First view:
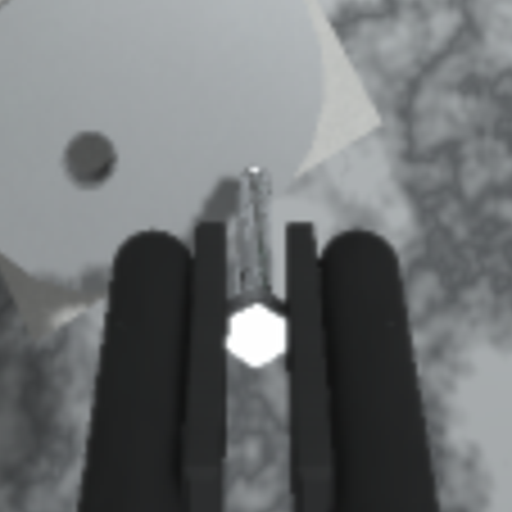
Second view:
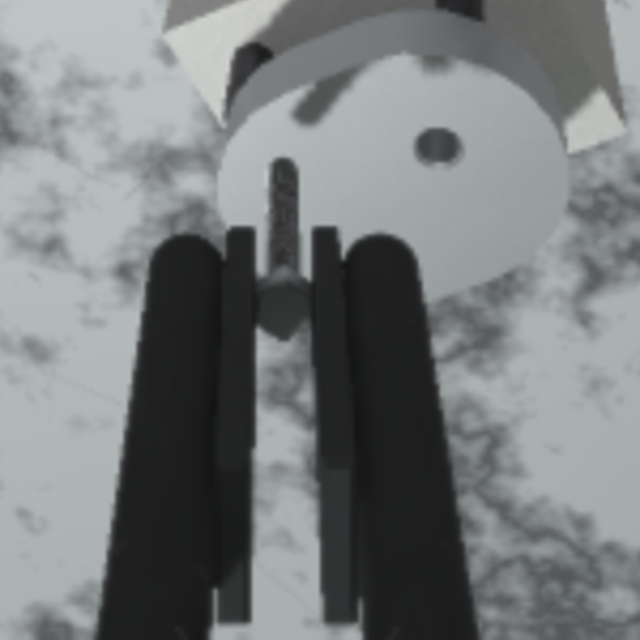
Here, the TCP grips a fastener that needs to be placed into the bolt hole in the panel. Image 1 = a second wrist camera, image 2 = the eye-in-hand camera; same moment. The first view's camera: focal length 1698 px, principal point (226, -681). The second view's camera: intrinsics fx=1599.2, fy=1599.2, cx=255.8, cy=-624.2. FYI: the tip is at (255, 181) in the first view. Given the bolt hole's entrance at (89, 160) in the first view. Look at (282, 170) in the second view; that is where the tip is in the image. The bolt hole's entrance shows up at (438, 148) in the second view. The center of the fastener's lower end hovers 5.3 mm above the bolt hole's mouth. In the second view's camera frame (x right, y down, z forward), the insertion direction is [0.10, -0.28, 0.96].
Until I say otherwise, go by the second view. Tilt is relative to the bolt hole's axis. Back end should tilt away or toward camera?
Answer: away

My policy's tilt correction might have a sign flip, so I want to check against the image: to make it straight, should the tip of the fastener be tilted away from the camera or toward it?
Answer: The tip should be tilted toward the camera.

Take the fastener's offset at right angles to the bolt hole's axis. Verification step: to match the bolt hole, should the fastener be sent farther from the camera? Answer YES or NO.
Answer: YES

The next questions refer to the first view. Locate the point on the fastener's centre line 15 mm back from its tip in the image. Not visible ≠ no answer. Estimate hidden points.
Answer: (255, 273)

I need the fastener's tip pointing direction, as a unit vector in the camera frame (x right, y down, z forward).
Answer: [0.01, 0.00, 1.00]

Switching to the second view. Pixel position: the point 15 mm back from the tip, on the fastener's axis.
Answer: (283, 255)

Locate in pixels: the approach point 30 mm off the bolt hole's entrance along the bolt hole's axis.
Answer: (443, 422)

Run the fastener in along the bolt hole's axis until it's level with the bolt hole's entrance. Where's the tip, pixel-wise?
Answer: (286, 130)

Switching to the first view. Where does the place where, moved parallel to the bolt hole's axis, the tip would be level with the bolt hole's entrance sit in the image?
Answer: (250, 169)
